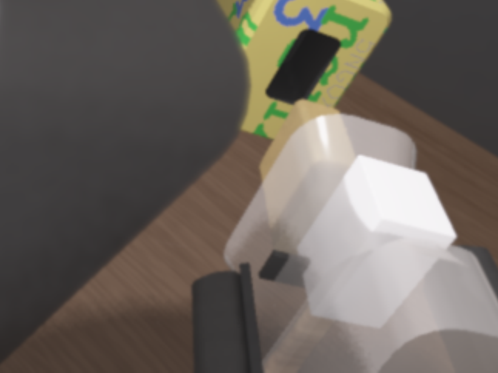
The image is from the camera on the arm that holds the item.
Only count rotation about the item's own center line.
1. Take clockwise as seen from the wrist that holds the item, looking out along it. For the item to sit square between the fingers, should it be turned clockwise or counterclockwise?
counterclockwise
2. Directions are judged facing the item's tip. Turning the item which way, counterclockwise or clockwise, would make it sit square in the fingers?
clockwise
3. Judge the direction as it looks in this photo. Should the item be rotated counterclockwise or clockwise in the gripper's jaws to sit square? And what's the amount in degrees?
counterclockwise, 26 degrees
